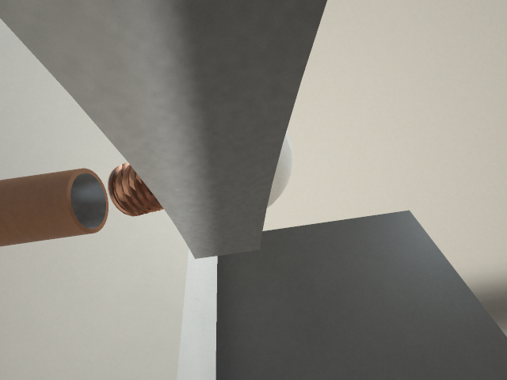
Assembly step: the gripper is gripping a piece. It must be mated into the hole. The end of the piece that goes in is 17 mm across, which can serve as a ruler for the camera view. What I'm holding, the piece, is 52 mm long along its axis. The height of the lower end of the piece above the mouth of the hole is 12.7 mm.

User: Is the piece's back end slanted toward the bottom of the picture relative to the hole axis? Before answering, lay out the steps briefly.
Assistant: Leading end at [129, 190]
50 mm back along its center line: [281, 143]
If it were straight, that would be at [288, 167]
The difference has a component of 21.7 px toward the top of the picture
At about 3.61 px/mm, that's 21.7 / 3.61 = 6.0 mm
Its back end leans asin(6.0 / 50) = 7° that way, so its leading end points toward the bottom of the picture
Final answer: no
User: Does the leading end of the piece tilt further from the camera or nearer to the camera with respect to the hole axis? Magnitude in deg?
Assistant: 21° further
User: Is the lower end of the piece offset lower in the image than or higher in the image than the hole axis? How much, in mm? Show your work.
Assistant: Leading end at [129, 190], hole at [90, 200]
Gap along the axis ≈ 12.7 mm
Pushed straight in, it lands at [89, 196]
Its miss has a component of 4.4 px toward the top of the picture
Scale that way ≈ 3.21 px/mm
Offset = 4.4 / 3.21 = 1.4 mm
Final answer: 1.4 mm higher
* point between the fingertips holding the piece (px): [221, 191]
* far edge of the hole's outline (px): [105, 198]
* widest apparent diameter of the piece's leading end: 50 px
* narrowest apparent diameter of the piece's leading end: 38 px
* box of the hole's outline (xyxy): [70, 173, 106, 228]
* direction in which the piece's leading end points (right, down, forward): [-0.90, 0.23, 0.36]
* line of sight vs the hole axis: 59°
